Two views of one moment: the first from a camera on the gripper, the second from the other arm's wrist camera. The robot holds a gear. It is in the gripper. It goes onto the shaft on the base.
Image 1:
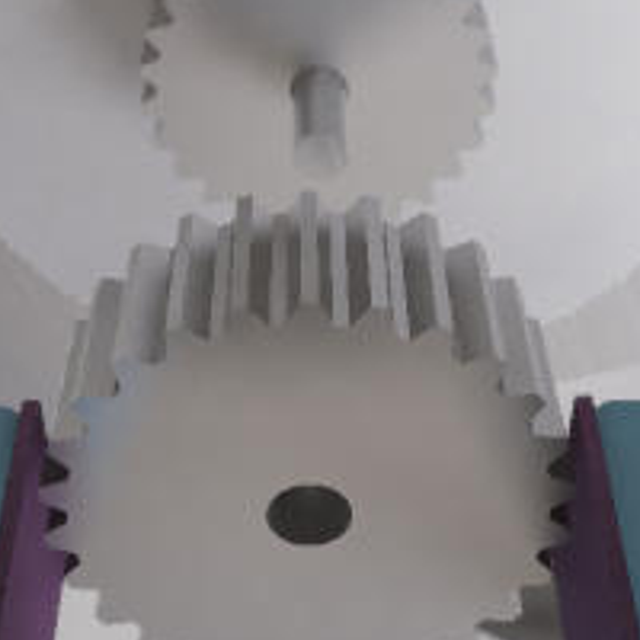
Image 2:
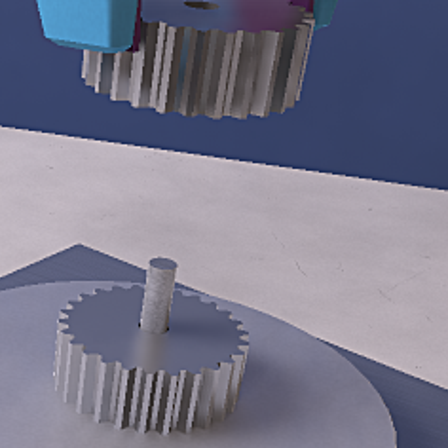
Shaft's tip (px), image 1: (320, 157)

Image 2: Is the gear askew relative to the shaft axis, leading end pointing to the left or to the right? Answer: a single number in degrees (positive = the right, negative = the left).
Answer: 0.0
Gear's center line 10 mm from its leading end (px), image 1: (309, 486)
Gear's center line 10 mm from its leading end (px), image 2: (198, 23)
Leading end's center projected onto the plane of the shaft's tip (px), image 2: (163, 259)
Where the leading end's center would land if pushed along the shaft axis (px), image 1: (306, 169)
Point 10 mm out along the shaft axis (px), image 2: (170, 212)

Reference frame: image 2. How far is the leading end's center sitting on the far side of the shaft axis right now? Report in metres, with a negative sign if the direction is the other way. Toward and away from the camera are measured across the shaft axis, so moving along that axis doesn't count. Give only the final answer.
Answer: 0.0019
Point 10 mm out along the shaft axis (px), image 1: (321, 216)
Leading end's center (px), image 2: (189, 84)
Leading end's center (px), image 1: (308, 392)
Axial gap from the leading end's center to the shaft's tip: 0.0322 m
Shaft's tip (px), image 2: (163, 263)

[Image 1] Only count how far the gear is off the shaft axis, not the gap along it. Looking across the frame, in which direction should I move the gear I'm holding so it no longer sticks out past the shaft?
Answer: To the right.

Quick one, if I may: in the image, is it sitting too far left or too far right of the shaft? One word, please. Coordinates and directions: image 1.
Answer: left
